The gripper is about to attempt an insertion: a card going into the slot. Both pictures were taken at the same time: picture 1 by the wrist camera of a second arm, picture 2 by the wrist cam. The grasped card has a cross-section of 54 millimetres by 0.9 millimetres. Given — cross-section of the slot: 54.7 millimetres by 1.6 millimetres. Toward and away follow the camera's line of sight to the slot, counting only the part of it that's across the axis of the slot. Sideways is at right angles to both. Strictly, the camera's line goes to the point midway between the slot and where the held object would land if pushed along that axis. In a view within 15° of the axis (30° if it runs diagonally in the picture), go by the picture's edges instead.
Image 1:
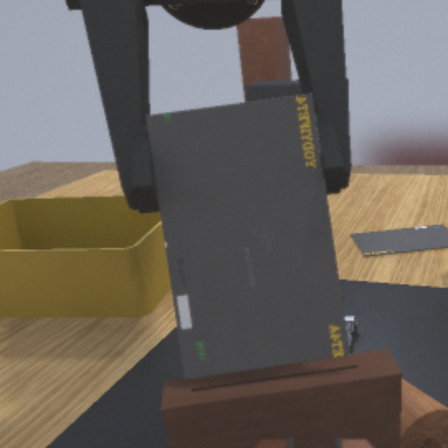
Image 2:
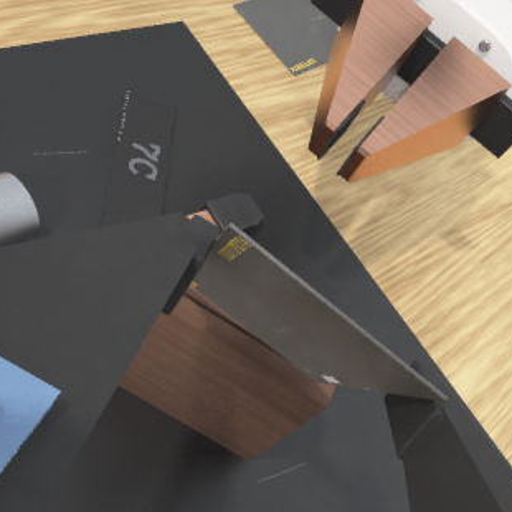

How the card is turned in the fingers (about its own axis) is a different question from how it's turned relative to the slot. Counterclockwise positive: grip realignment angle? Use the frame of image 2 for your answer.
+5°
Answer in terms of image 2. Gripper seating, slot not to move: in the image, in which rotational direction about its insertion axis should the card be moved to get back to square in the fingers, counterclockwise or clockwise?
Counterclockwise
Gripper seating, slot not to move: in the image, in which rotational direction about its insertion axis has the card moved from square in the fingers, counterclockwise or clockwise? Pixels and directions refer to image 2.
Clockwise
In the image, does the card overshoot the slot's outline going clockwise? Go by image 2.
Yes.
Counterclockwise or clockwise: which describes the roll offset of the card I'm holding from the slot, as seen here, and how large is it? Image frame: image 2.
Clockwise, 5°.
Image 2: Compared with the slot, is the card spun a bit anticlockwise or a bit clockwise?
clockwise
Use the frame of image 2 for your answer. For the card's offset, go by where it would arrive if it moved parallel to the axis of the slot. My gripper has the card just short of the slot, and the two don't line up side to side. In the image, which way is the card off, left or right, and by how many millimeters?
Right, 2.5 mm
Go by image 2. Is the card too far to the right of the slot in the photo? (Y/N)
Y
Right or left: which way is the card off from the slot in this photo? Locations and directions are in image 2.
It's off to the right.
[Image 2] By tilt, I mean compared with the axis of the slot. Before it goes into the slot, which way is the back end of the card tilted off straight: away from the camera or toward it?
The back end is tilted 26° toward the camera.
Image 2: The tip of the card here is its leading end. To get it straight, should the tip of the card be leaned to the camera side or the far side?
Lean it 26° to the camera side.
